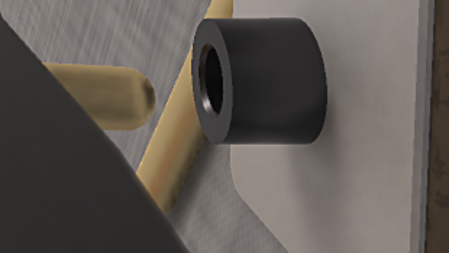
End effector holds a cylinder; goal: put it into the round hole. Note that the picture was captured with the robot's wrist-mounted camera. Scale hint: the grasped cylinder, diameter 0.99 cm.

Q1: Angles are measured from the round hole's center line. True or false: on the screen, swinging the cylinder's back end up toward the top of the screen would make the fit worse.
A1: True
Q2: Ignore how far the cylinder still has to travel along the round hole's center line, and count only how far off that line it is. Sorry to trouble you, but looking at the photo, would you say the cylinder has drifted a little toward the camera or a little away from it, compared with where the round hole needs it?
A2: away
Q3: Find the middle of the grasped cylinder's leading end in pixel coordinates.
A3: (154, 100)
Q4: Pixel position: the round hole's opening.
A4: (210, 80)
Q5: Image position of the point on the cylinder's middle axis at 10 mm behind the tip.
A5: (89, 96)
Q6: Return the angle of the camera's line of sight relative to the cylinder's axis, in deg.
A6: 76°
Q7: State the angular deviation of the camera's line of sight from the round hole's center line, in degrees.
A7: 72°
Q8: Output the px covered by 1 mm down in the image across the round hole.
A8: 6.6
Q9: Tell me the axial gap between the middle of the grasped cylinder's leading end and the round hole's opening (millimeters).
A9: 9 mm
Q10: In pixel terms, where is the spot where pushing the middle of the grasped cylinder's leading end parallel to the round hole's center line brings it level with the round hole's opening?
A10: (209, 100)
